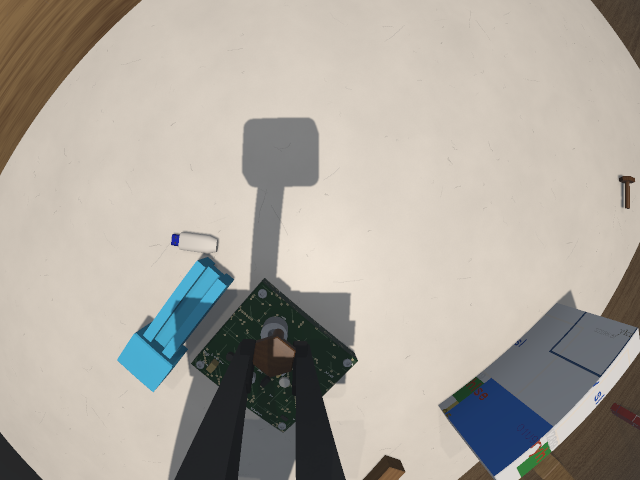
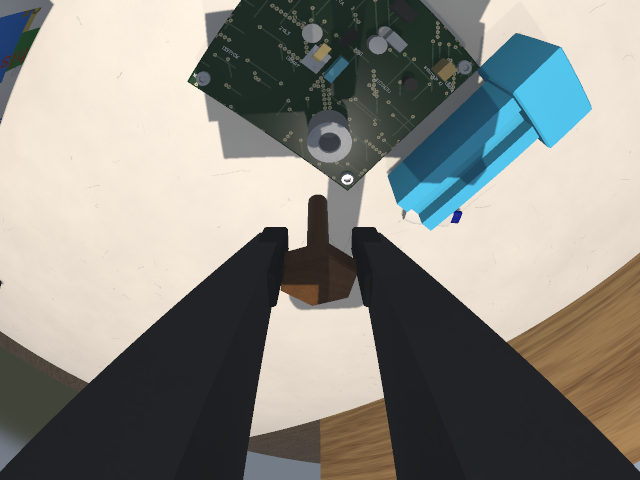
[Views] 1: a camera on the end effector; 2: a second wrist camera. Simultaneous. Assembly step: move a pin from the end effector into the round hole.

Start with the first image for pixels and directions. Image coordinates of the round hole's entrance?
(273, 335)
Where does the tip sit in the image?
(278, 333)
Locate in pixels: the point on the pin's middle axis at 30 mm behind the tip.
(274, 354)
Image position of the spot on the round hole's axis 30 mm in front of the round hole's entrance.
(269, 354)
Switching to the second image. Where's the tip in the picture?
(317, 202)
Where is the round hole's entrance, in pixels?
(329, 143)
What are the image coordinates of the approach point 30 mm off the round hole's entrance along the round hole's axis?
(332, 185)
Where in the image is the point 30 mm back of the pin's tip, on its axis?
(318, 271)
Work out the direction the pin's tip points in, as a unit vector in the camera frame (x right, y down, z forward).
[-0.01, -0.67, 0.74]
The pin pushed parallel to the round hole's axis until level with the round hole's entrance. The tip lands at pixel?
(317, 165)
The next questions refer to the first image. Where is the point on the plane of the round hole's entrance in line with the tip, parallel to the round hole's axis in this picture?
(281, 320)
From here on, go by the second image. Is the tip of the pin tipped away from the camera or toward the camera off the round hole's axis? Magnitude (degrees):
Toward, 1°
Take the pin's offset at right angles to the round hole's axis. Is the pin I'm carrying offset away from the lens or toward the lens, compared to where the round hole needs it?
It's offset away from the lens.
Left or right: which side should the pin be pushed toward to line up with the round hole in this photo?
right
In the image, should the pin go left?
No
